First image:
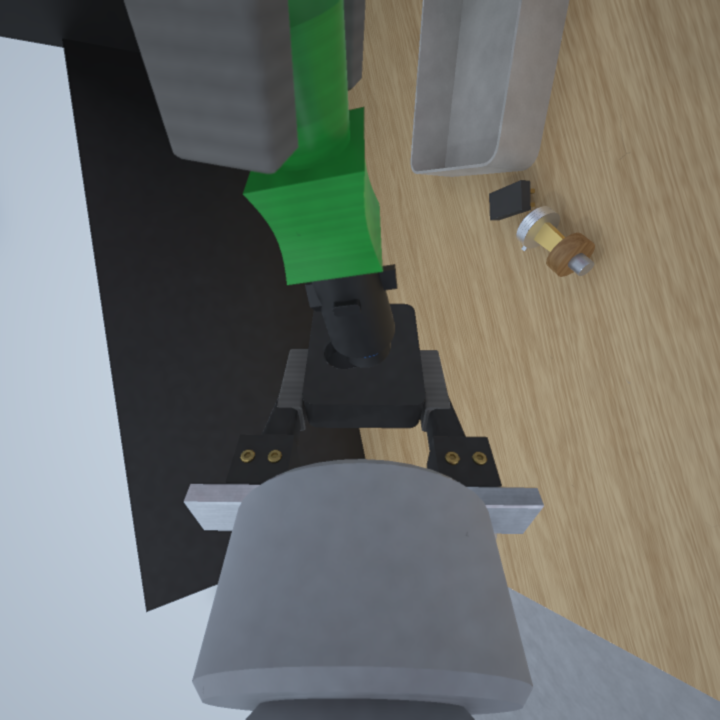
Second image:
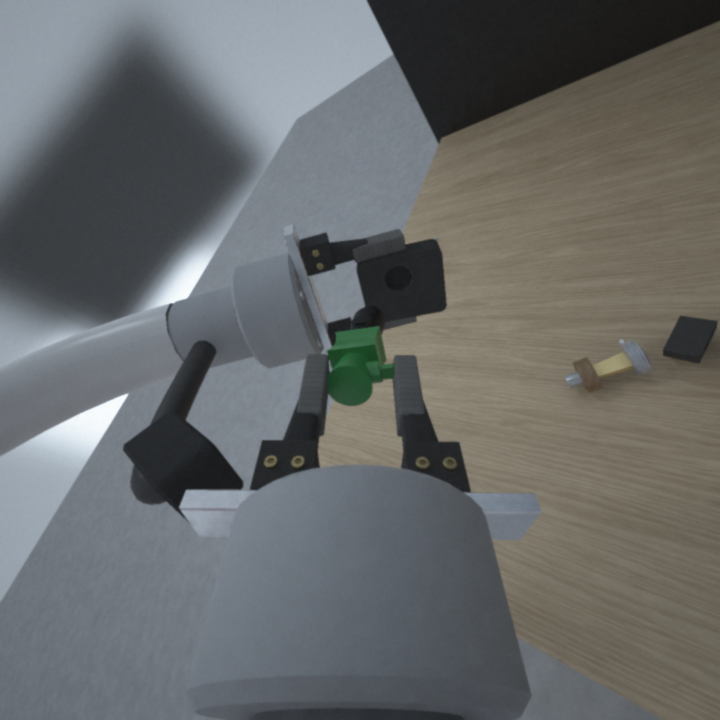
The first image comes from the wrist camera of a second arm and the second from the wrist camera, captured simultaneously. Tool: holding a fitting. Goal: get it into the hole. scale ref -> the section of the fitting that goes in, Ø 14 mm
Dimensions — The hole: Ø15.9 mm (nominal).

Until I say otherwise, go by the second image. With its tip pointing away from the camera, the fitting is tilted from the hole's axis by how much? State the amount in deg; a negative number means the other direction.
10
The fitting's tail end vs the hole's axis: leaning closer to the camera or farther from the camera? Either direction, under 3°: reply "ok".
closer
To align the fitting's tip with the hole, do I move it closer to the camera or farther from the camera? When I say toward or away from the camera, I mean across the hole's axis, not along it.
closer
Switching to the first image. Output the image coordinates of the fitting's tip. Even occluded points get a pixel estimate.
(367, 348)
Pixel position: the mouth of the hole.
(345, 351)
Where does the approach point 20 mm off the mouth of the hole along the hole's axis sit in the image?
(342, 312)
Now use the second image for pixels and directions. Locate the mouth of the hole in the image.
(398, 279)
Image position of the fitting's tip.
(370, 316)
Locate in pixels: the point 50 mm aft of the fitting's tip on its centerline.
(357, 358)
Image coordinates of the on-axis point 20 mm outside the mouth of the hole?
(401, 294)
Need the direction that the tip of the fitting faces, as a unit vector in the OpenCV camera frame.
[0.14, -0.48, 0.86]
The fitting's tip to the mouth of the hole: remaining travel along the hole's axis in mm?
23.4 mm
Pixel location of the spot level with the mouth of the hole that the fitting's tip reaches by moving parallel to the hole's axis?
(370, 296)
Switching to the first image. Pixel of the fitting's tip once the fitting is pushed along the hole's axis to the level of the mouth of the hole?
(366, 393)
